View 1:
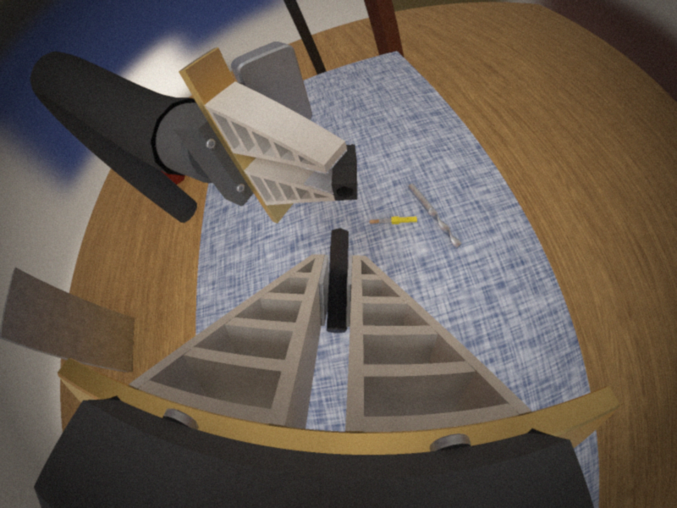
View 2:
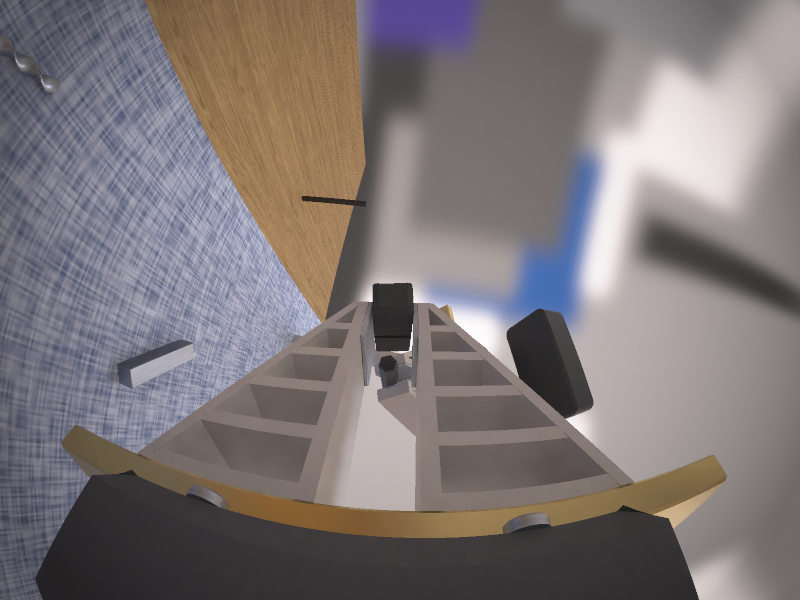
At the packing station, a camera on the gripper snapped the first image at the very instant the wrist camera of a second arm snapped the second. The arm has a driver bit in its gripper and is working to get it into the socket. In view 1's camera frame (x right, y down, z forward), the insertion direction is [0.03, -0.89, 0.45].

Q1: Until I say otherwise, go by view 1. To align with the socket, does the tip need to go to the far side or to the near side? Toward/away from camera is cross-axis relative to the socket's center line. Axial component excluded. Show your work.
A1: View 1: tip at [339, 232], socket at [344, 192]
View 2: tip at [387, 363], socket at [392, 337]
Let g be the gap along the axis, d the offset away from view 1's camera, and s the offset to the right in view 1
s ≈ -1.6 mm
In view 1 it looks 14.4 mm out along the axis: 0.77 g + 0.64 d + 0.01 s = 14.4
In view 2 it looks -1.5 mm across the axis (right is positive): -0.99 d - 0.17 s = -1.5
Solving: g = 17.2 mm, d = 1.8 mm
Answer: Near side
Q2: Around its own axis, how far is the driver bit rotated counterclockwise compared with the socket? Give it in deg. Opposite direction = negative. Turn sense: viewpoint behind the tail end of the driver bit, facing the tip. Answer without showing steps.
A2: -13
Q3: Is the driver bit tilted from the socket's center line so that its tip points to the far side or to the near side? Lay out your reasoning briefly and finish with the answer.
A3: Tip at [339, 232]
30 mm back along its center line: [337, 314]
If it were straight, that would be at [337, 314]
The difference has a component of 0.6 px to the near side
At about 0.75 px/mm, that's 0.6 / 0.75 = 0.8 mm
Its tail end leans asin(0.8 / 30) = 2° that way, so its tip points to the far side
Answer: Far side
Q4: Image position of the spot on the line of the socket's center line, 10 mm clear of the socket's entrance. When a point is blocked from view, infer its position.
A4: [344, 213]
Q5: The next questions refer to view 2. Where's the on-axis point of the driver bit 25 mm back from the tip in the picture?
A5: [390, 383]
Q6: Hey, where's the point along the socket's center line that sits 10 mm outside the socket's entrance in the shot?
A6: [392, 350]
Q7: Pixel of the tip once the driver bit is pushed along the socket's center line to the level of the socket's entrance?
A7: [387, 343]
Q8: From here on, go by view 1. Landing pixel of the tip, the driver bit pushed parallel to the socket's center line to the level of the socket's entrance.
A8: [340, 194]
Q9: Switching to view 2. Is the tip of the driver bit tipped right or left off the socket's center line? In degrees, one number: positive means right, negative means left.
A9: -2
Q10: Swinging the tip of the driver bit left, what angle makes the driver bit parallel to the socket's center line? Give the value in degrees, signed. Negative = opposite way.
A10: -2
